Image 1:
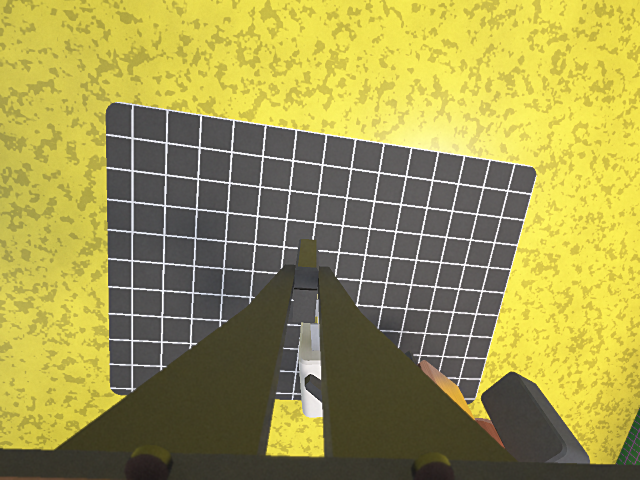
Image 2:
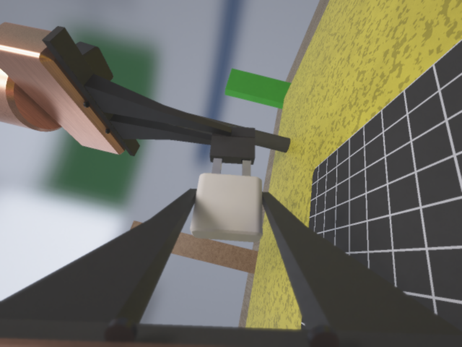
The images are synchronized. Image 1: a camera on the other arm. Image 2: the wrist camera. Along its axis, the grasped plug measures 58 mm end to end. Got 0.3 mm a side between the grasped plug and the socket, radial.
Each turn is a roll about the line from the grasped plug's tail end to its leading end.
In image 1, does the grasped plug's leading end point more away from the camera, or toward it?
toward
